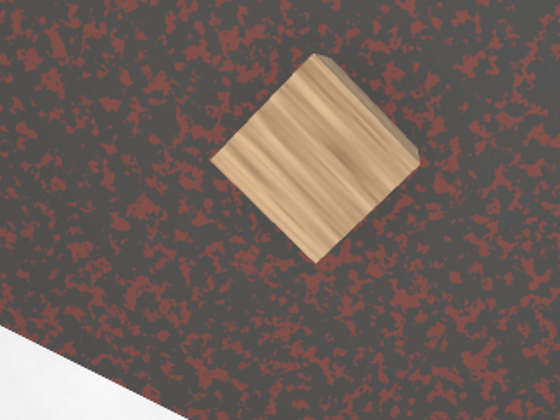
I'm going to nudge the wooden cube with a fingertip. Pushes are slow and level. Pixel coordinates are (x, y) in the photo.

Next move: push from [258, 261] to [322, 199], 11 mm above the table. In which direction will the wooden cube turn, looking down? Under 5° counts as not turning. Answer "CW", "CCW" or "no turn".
CCW
